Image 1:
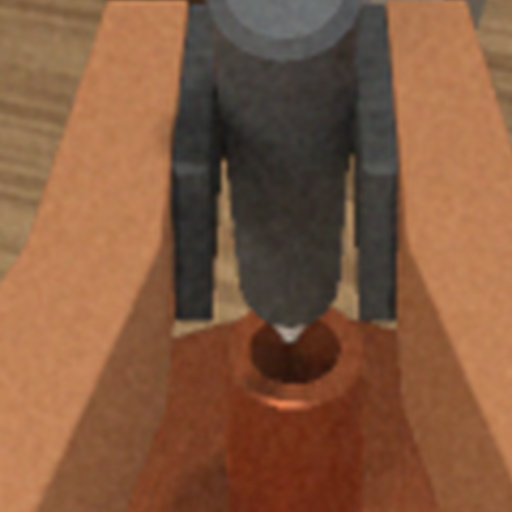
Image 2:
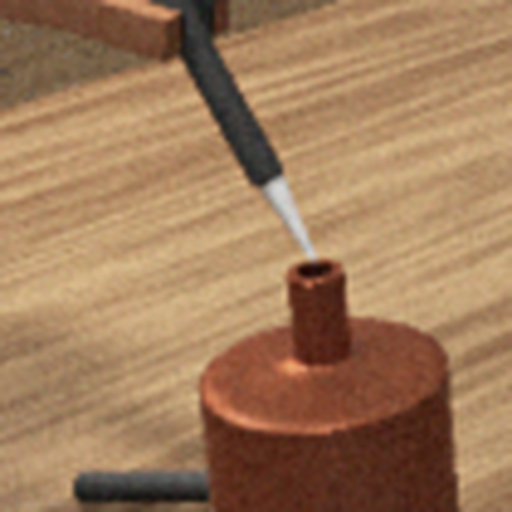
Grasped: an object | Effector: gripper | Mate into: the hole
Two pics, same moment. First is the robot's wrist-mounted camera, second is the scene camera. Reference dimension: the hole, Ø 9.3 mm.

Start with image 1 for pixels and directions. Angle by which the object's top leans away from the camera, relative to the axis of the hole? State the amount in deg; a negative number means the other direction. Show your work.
If it were straight, the object would be seen about 43° from end-on
It's seen about 12° from end-on
Its top leans 43 - 12 = 31° toward the camera, so its tip points away from the camera
Answer: -31
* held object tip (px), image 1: (290, 334)
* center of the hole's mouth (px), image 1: (294, 348)
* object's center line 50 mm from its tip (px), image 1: (287, 190)
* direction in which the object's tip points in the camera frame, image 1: [0.00, 0.45, 0.89]
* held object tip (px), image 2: (313, 259)
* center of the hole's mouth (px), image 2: (315, 270)
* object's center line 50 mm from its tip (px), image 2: (216, 84)
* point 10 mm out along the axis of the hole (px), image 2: (311, 233)
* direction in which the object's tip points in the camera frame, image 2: [0.48, 0.88, 0.05]
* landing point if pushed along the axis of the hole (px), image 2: (314, 269)
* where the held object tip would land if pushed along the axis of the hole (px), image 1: (290, 352)
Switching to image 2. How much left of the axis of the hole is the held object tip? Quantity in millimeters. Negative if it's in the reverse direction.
+0.1
